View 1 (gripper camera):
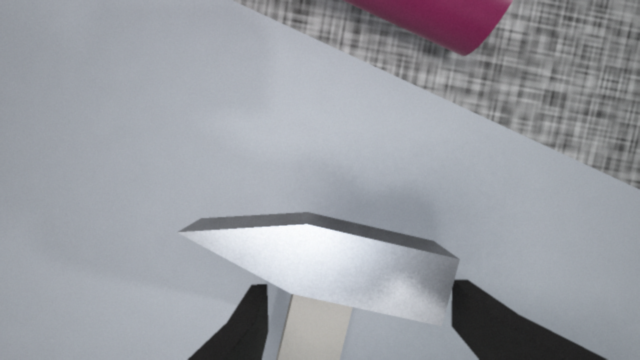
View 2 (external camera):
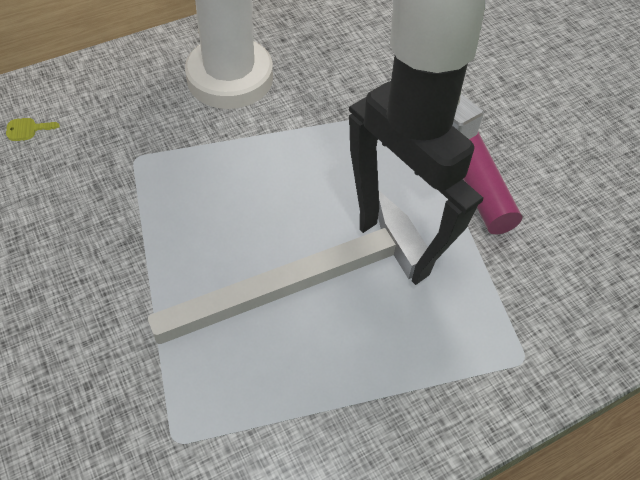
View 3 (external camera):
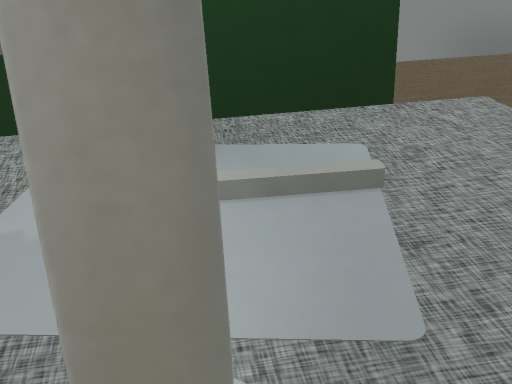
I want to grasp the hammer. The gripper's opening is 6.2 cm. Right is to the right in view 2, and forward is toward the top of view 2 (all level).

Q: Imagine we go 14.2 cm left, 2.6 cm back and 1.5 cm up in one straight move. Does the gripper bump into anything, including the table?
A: No.
